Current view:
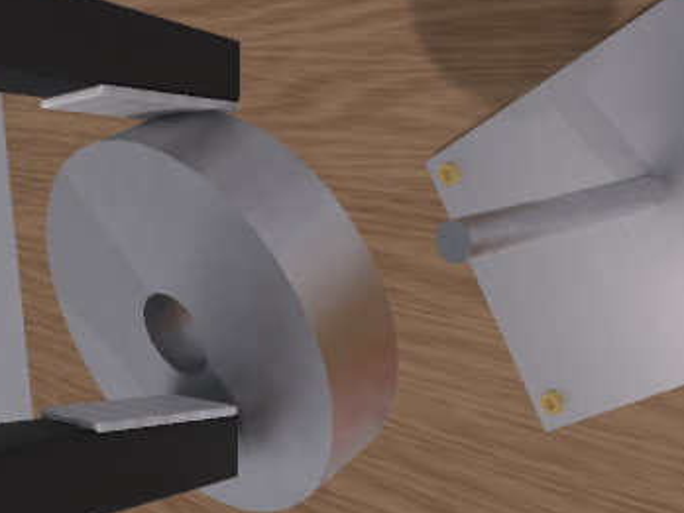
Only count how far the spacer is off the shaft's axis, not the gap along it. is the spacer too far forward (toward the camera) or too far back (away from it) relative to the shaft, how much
too far forward, 4.0 mm

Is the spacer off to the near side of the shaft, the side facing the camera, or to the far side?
near

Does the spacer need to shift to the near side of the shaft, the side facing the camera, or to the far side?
far

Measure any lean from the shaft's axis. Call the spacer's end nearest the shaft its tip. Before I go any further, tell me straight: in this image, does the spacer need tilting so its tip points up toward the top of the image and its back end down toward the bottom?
No
